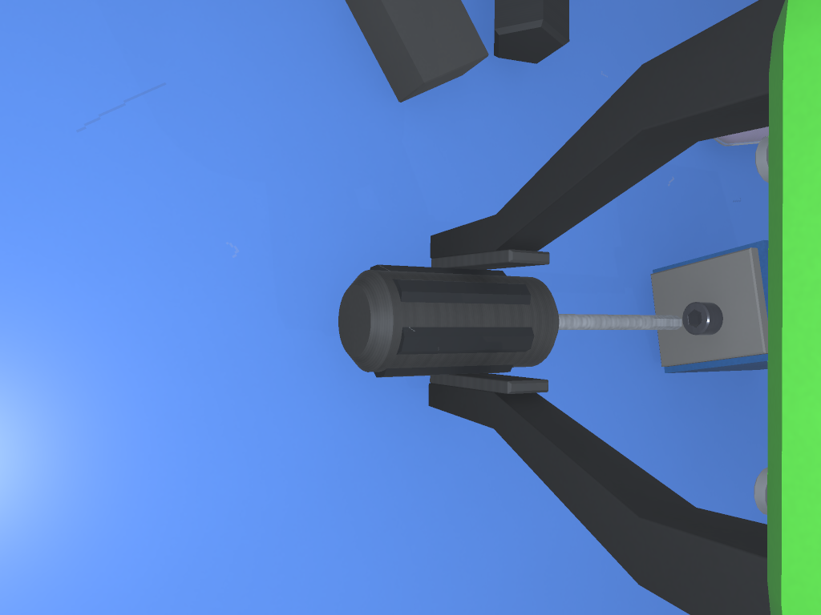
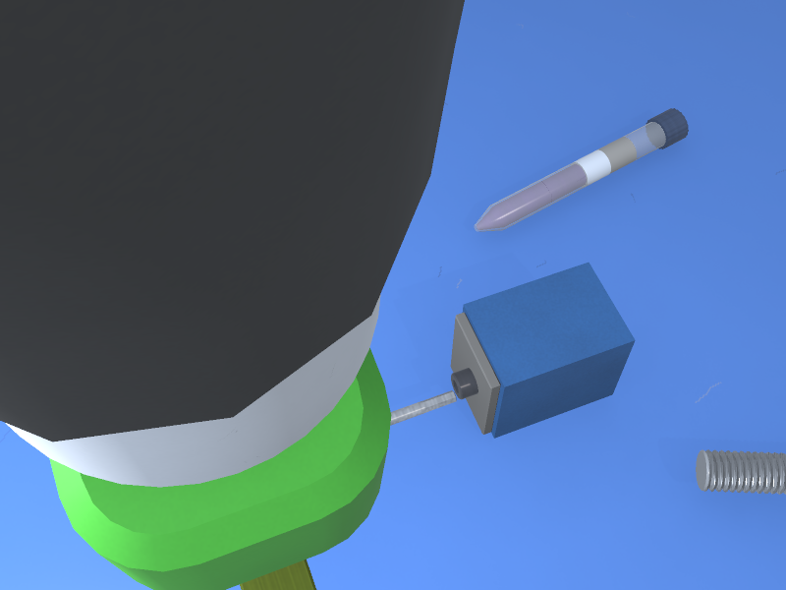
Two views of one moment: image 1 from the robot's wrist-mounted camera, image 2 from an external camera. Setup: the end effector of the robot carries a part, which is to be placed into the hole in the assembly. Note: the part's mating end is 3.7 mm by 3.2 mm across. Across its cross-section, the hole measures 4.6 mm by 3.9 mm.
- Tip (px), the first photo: [677, 322]
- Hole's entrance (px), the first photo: [694, 318]
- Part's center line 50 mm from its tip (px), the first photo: [522, 321]
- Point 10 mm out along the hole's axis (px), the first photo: [666, 318]
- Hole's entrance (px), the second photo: [455, 386]
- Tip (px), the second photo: [454, 395]
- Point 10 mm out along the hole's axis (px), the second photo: [424, 398]
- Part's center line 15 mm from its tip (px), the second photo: [407, 412]
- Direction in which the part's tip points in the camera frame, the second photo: [0.93, -0.31, 0.20]
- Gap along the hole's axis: 0.2 mm
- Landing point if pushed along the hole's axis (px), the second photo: [455, 395]
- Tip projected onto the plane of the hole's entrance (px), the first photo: [677, 322]
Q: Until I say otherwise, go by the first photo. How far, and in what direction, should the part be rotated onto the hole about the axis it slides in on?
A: 9.1 degrees counterclockwise
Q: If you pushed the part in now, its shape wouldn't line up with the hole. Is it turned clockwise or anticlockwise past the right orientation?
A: It's turned clockwise past it.
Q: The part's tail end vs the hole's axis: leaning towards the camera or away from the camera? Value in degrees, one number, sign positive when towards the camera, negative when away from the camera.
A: 0.2
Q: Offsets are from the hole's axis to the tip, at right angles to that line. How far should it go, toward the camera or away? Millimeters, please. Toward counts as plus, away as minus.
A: +5.2 mm
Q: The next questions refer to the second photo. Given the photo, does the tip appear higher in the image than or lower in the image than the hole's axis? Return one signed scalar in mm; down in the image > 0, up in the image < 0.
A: 2.4
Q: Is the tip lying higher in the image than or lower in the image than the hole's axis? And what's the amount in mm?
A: Lower, 2.4 mm
